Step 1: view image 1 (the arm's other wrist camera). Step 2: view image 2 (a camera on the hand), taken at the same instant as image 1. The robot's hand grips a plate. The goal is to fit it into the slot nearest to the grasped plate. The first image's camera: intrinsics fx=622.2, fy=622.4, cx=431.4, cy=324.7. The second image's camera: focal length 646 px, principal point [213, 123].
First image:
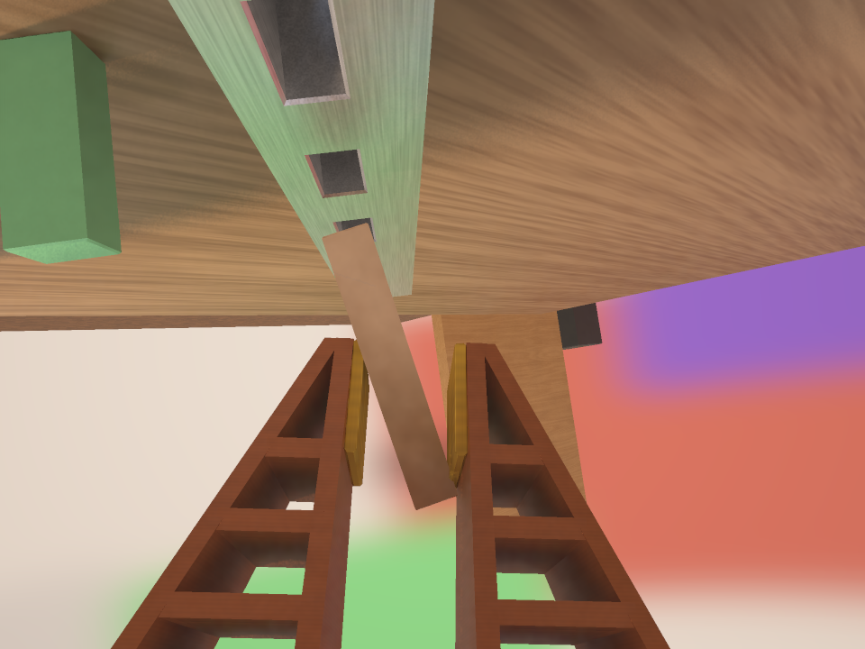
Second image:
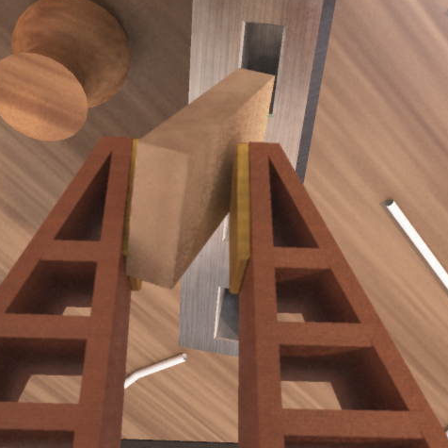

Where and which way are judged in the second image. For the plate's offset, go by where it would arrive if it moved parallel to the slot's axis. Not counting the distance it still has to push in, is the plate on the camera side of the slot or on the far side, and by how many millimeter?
On the far side, 4.3 mm.
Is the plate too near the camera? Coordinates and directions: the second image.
No
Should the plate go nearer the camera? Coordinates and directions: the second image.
Yes
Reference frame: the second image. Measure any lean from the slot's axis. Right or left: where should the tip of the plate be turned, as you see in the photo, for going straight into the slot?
left
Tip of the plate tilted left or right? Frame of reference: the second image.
Right
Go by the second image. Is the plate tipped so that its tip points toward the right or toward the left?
Its tip points toward the right.
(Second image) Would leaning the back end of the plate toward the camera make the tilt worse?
Yes
